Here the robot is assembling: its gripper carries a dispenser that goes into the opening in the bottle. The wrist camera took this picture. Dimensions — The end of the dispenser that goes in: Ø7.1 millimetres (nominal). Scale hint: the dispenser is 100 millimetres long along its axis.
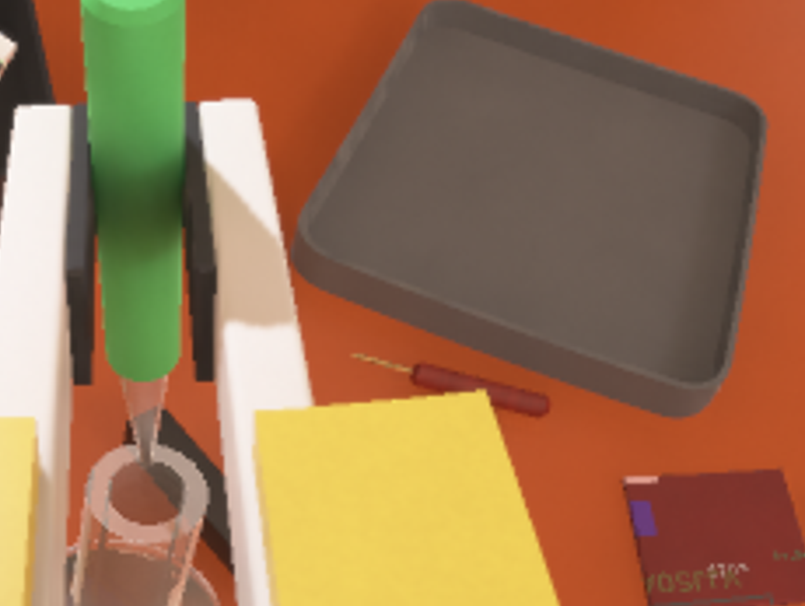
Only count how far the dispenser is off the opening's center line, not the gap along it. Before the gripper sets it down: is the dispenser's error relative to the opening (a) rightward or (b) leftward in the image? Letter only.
b
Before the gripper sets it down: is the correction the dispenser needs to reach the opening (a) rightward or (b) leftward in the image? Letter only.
a
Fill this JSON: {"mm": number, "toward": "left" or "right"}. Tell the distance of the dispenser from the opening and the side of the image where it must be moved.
{"mm": 0.9, "toward": "right"}
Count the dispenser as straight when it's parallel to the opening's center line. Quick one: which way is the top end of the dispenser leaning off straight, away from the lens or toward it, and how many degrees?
Toward the lens, 9°
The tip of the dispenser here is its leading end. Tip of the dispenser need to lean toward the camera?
Yes
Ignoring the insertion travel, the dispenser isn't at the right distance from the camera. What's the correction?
Bring it closer to the camera.
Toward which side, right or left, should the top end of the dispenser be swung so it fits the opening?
right
